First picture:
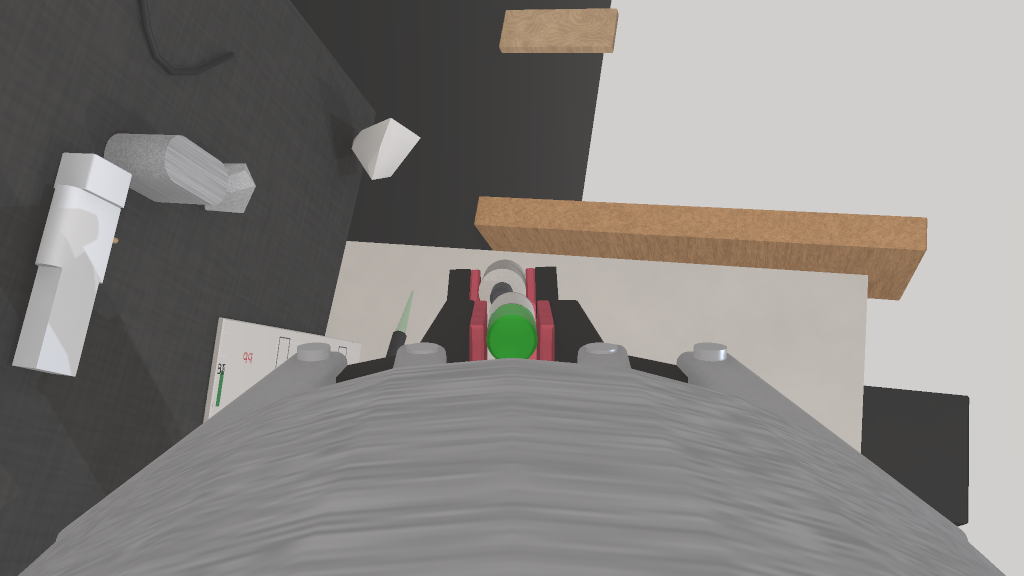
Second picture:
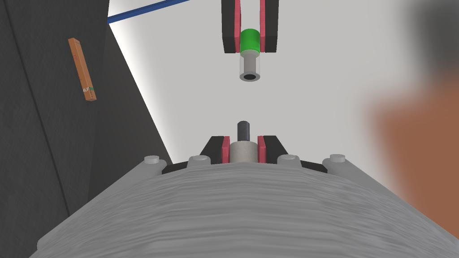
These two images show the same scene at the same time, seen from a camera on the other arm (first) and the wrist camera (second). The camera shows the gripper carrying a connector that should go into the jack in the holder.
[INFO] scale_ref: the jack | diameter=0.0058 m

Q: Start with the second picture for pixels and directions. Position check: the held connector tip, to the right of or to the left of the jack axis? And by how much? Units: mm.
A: 2.7 mm left
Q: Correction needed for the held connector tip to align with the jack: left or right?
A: right
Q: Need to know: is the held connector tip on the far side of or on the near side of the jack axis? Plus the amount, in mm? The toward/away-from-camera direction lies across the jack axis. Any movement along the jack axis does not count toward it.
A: 1.2 mm to the near side
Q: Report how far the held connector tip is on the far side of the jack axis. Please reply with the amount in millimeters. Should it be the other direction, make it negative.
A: -1.2
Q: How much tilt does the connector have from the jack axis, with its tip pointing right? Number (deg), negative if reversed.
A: -1
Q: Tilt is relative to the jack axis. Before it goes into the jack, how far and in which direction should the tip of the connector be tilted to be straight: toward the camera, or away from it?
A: 2° toward the camera
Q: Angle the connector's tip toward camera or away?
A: toward
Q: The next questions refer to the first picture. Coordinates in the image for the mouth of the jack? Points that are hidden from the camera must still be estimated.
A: (512, 314)
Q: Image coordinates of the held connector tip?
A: (500, 299)
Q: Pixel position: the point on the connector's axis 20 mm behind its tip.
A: (503, 287)
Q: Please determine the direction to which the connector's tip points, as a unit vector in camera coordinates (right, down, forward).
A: [-0.02, 0.15, -0.99]
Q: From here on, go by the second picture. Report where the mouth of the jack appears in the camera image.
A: (249, 77)
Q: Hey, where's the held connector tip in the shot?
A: (243, 122)
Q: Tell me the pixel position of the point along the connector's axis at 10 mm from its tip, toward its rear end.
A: (243, 143)
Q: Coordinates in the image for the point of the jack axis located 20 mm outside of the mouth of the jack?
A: (249, 116)
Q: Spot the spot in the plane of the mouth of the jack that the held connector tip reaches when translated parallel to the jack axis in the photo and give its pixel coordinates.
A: (244, 75)
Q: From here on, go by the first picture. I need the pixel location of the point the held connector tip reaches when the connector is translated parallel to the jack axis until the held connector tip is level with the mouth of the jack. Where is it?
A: (499, 319)
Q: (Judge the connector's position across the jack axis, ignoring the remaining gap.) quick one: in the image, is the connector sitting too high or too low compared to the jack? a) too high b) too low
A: b
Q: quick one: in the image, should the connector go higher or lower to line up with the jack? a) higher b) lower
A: a
